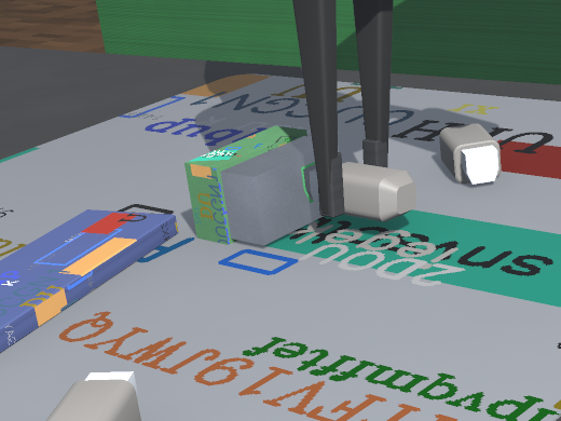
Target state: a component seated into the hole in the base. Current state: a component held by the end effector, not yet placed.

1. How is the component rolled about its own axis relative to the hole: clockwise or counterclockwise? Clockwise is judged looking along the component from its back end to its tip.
clockwise
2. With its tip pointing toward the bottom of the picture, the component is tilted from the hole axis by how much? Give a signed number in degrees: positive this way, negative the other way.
0
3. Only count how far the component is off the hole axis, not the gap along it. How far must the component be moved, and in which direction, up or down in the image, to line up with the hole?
1 mm up
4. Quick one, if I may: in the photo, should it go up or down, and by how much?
Up, 1 mm
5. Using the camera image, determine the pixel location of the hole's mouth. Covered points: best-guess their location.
[317, 180]
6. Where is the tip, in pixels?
[320, 183]
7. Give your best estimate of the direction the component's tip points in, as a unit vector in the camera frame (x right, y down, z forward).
[-0.76, -0.20, 0.62]
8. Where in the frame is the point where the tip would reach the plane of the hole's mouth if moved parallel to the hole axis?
[317, 182]
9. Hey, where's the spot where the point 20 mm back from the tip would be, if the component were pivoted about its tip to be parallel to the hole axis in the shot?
[356, 189]
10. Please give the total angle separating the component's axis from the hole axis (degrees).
2
